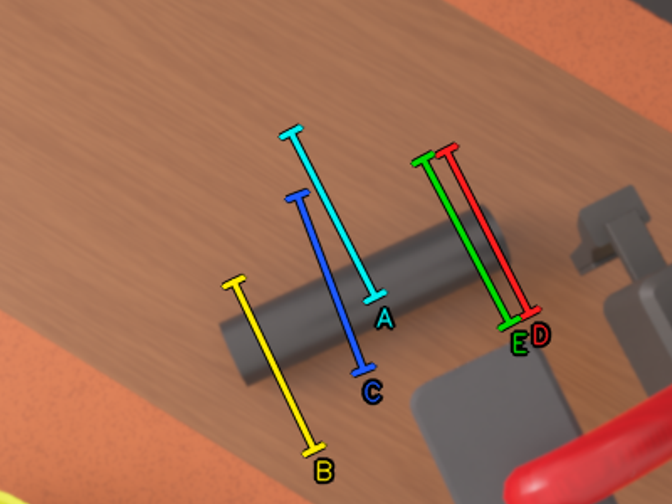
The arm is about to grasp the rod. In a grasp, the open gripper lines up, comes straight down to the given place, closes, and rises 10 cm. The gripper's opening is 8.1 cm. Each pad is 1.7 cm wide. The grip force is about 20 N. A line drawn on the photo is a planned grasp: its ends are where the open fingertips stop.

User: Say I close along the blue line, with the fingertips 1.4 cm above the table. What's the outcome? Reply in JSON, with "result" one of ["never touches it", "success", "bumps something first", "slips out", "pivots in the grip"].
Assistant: {"result": "success"}
